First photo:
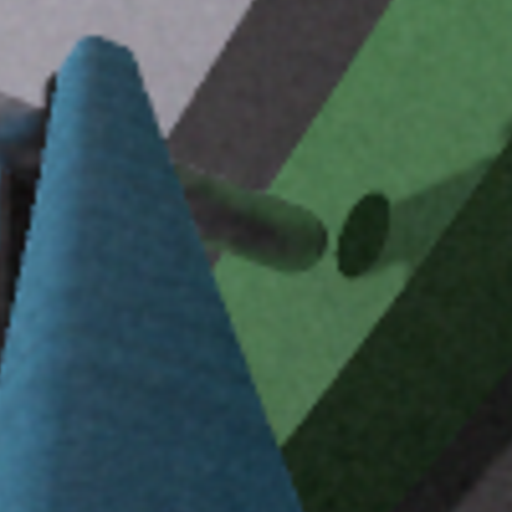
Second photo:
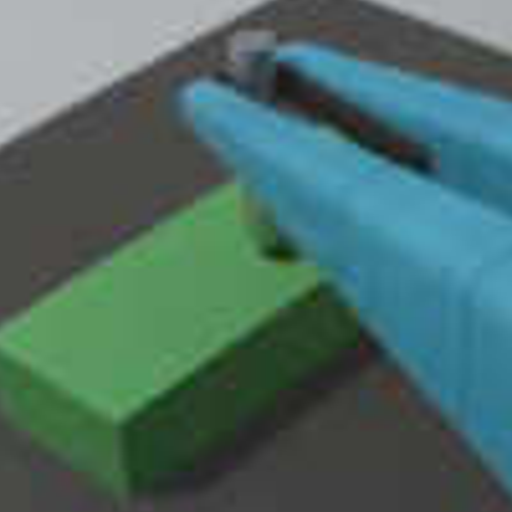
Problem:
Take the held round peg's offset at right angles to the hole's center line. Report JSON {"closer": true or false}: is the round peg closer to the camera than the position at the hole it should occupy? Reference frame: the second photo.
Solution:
{"closer": true}

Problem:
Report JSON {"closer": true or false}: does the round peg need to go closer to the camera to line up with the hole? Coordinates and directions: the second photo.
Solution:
{"closer": false}

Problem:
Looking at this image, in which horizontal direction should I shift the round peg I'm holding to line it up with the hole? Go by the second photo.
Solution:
To the right.

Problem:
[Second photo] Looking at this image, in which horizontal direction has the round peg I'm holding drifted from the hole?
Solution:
To the left.
